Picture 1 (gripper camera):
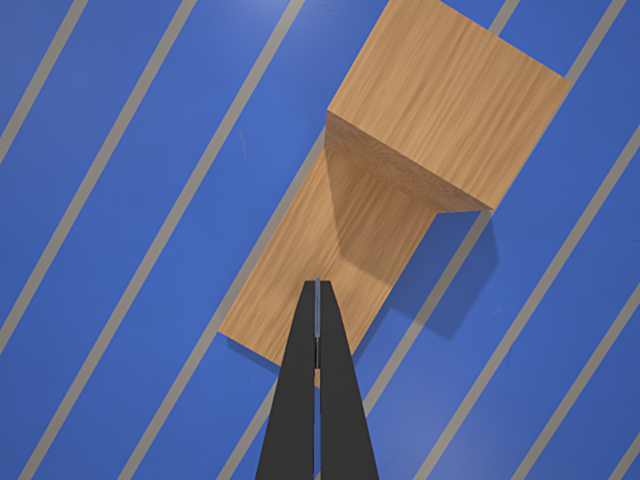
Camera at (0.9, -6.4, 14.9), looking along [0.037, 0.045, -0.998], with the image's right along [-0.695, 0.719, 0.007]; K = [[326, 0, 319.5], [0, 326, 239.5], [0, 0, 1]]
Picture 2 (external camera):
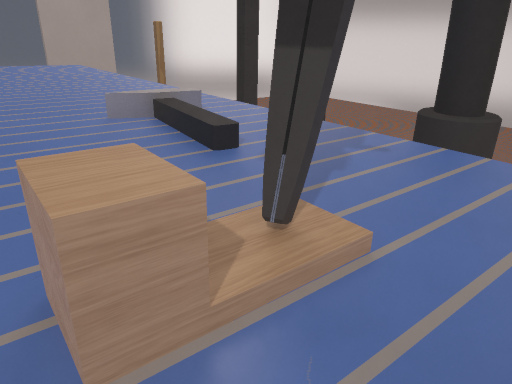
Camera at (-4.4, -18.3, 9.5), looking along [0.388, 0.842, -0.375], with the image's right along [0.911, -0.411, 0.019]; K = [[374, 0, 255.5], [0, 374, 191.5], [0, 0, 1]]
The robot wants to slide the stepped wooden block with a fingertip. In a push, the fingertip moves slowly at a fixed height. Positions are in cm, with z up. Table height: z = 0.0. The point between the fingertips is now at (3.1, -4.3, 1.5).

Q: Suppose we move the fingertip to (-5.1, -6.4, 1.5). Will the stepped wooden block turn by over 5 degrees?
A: No
